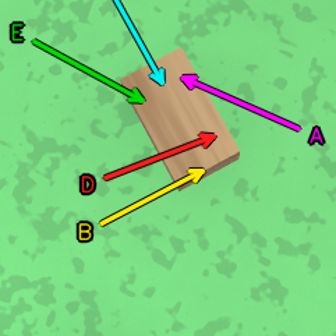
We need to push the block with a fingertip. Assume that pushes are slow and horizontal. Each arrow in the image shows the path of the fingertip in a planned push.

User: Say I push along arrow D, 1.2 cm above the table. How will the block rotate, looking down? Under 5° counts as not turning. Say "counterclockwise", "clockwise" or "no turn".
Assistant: counterclockwise
